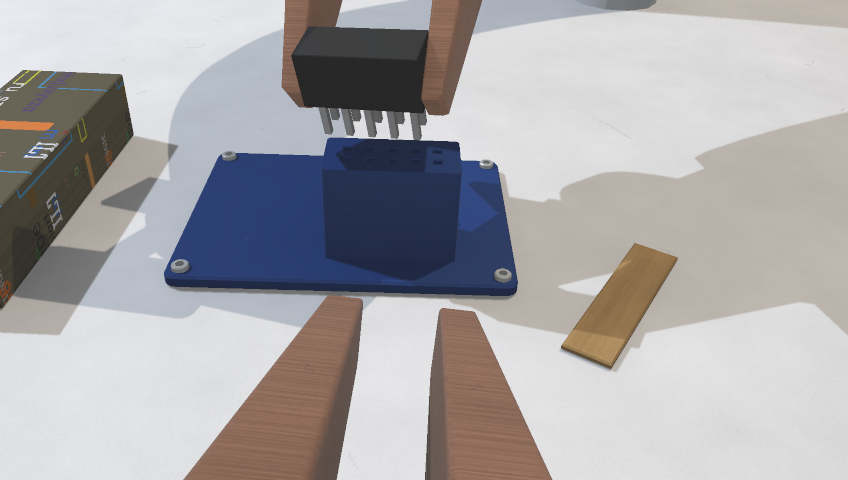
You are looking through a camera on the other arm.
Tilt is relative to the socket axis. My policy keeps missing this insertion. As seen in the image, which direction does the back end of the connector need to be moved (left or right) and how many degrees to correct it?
Right, 8.4 degrees

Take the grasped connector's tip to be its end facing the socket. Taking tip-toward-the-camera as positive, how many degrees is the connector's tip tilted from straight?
-12.1 degrees

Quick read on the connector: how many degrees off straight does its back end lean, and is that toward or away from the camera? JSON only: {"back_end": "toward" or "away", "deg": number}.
{"back_end": "toward", "deg": 12.1}

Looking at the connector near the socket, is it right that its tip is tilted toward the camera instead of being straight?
No

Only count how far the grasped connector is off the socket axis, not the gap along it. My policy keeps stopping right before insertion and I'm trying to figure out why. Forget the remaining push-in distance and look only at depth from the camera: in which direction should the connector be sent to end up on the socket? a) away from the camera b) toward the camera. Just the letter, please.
b

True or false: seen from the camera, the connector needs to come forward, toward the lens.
True

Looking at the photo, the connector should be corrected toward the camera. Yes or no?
Yes

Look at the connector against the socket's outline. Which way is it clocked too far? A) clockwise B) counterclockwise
A

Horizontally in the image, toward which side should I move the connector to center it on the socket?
The right.
